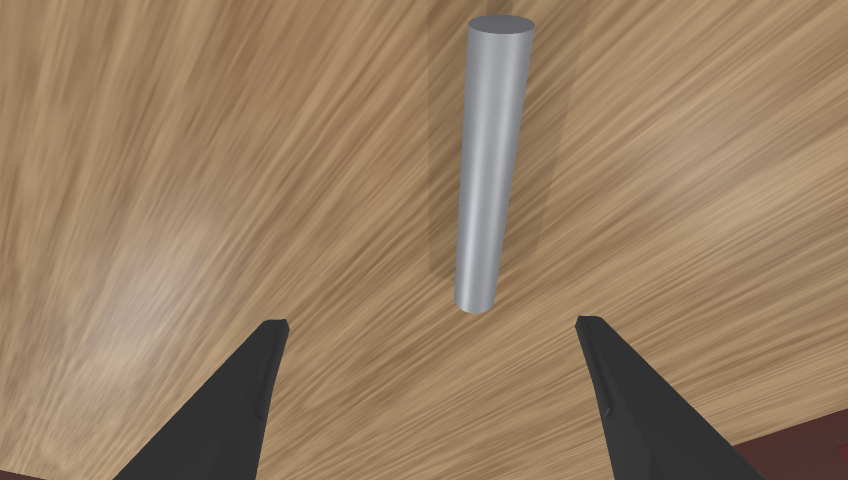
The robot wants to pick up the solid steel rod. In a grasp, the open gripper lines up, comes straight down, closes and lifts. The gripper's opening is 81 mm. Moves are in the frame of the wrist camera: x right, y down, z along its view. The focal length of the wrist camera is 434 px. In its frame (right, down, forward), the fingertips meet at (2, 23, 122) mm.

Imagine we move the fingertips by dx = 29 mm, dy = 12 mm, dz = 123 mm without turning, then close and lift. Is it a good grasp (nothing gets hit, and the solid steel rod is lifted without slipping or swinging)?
No.
